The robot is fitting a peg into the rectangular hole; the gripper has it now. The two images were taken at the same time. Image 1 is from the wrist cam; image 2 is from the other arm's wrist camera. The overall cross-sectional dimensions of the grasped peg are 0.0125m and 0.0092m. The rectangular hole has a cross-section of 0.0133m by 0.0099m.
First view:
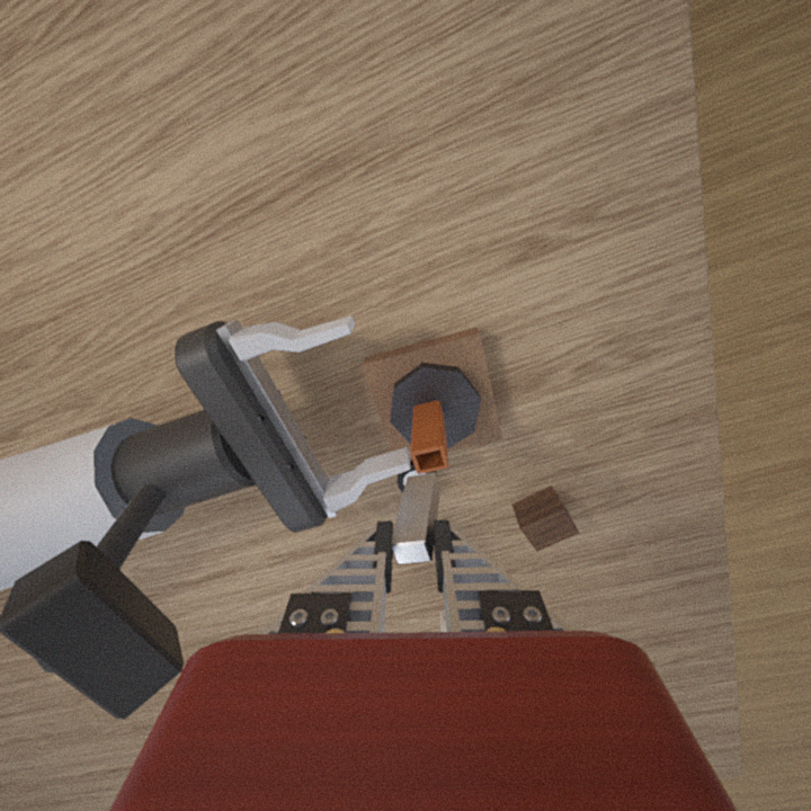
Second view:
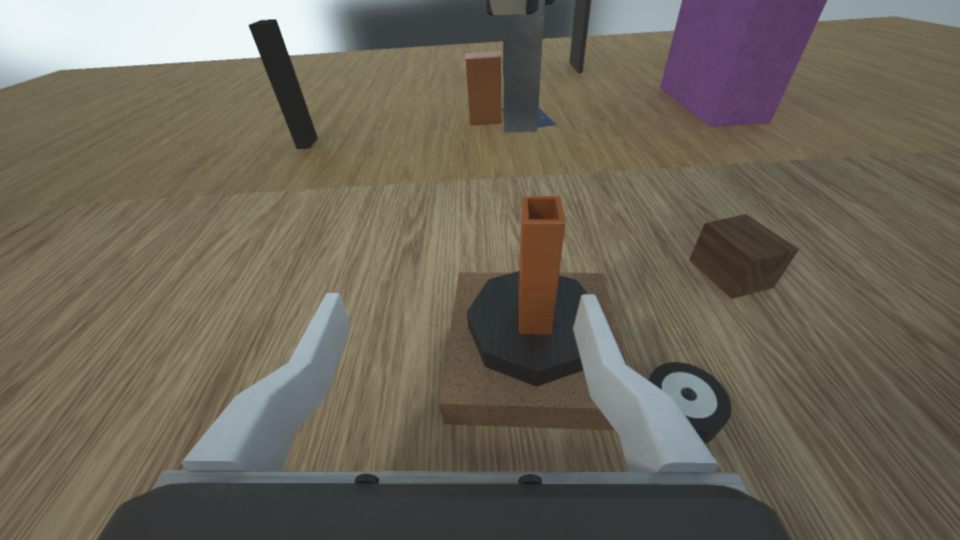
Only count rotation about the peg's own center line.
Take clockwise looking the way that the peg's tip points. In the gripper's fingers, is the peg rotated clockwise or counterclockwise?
counterclockwise

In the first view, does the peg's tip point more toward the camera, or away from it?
away
